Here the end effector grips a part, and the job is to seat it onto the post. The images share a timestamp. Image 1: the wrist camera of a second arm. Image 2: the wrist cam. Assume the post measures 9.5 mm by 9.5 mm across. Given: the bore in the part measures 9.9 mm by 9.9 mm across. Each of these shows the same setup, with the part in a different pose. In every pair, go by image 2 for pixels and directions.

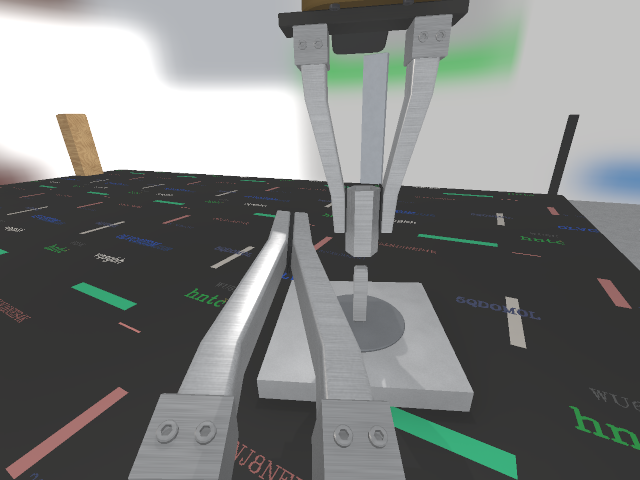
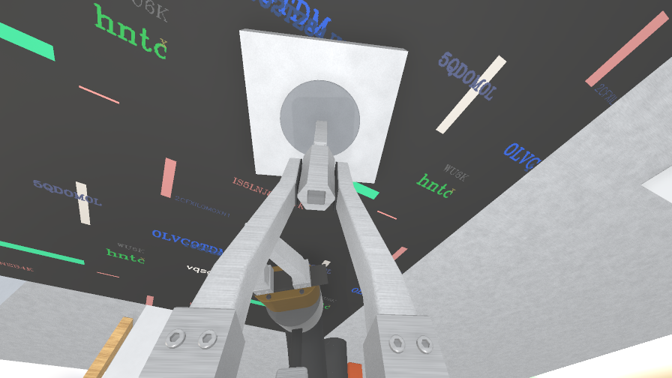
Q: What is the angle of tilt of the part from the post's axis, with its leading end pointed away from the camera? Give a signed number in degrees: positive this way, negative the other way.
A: 0
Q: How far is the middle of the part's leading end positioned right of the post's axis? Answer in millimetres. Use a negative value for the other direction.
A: 0
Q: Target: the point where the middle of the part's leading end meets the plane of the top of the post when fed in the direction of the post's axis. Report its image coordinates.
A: (319, 149)

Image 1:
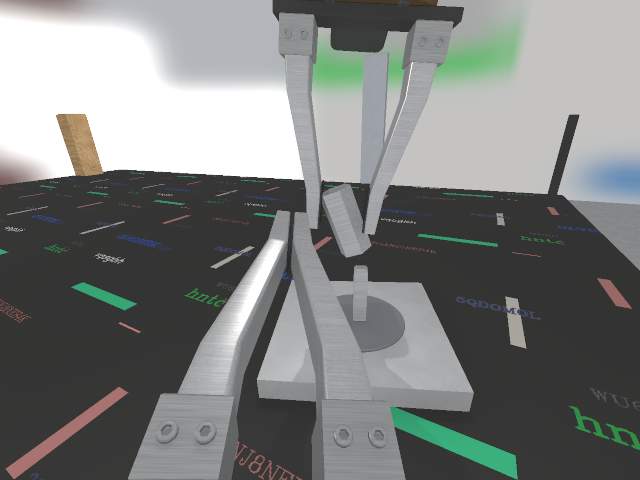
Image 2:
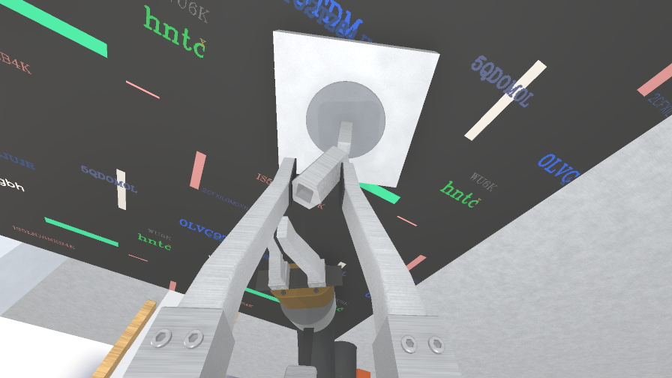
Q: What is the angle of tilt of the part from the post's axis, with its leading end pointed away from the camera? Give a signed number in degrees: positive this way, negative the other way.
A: 0
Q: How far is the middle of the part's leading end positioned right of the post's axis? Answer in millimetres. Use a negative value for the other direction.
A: -4
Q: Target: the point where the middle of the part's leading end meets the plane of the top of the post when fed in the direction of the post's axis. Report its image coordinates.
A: (338, 150)
